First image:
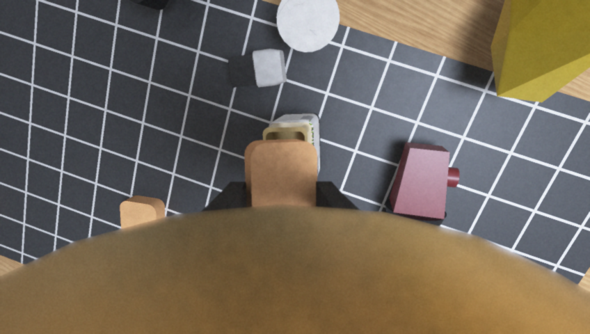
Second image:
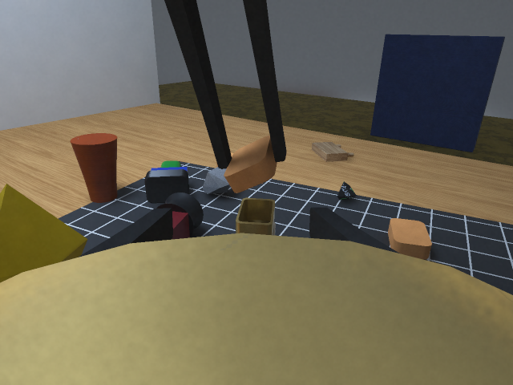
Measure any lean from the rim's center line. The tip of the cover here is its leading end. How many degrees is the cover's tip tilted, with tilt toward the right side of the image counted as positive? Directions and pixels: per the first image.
-29°
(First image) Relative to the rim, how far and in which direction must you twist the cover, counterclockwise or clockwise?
Twist it 3° counterclockwise.
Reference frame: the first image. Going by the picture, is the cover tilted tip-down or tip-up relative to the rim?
tip-down
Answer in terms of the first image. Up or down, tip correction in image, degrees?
Up 5°
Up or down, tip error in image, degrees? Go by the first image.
Down 5°
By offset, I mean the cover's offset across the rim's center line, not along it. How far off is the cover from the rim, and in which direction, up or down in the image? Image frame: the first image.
4.6 mm down
